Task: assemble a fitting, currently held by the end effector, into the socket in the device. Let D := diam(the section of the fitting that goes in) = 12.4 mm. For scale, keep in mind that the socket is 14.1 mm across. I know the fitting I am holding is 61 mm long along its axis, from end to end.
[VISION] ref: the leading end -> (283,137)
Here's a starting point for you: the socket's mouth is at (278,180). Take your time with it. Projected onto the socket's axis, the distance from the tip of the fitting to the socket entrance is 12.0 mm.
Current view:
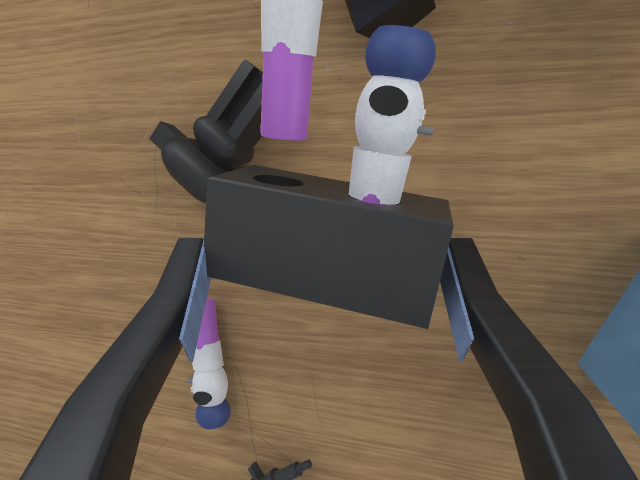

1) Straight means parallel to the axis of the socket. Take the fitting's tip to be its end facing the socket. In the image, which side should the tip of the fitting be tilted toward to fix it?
Left
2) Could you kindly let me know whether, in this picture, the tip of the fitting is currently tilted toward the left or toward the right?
The tip is tilted toward the right.
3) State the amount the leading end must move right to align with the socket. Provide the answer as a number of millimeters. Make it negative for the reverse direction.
-0.2
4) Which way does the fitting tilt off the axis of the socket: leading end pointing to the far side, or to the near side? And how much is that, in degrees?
1 degree to the far side
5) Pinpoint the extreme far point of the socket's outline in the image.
(279,176)
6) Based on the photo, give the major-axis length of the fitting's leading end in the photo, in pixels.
45
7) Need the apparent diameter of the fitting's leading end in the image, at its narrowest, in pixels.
5
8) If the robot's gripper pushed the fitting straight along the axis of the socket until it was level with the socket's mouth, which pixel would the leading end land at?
(279,181)
